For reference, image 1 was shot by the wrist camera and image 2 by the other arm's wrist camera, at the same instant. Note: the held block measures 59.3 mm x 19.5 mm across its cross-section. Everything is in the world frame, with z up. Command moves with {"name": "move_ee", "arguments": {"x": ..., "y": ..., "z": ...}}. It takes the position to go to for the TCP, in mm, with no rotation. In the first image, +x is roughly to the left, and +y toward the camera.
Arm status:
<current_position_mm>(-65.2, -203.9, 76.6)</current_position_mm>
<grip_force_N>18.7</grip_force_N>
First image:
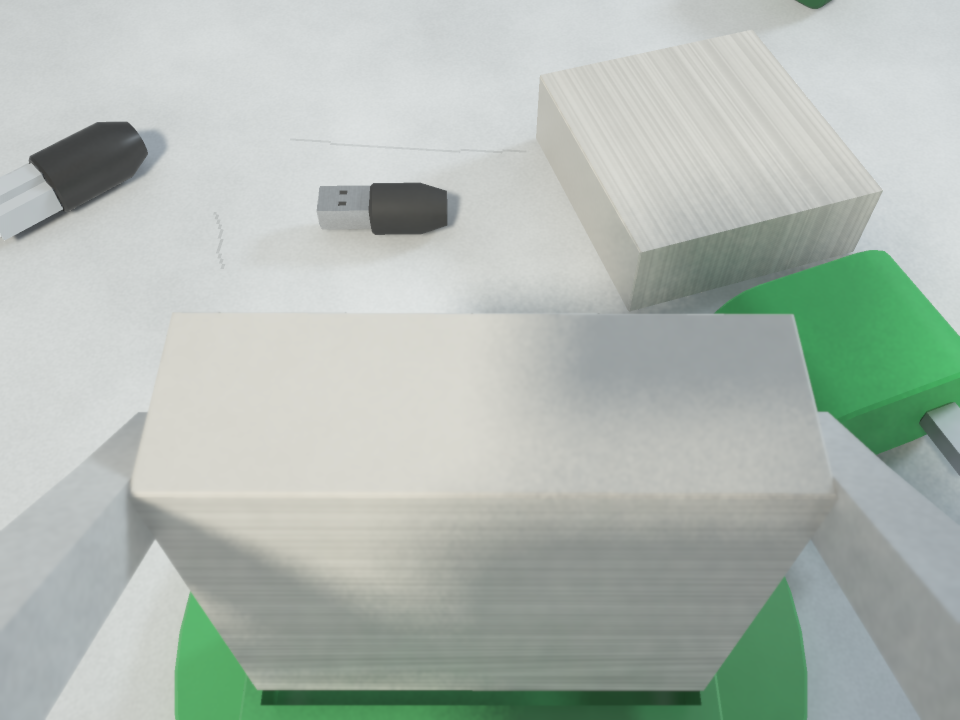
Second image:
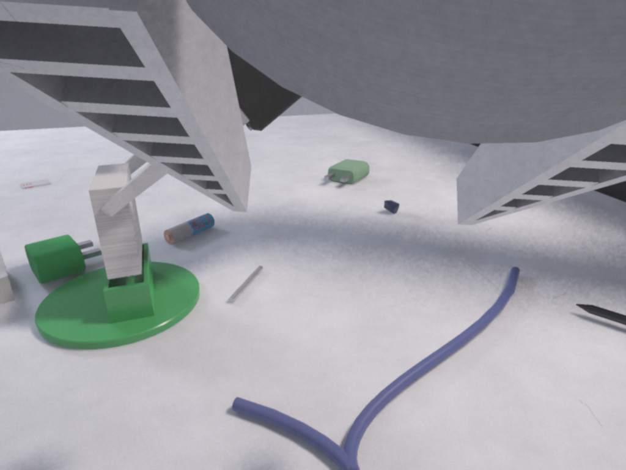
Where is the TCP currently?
(-65.2, -203.9, 76.6)

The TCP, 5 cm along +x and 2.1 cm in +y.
{"name": "move_ee", "arguments": {"x": -15.2, "y": -182.9, "z": 76.6}}

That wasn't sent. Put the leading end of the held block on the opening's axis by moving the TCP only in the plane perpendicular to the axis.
{"name": "move_ee", "arguments": {"x": -65.2, "y": -204.0, "z": 76.6}}
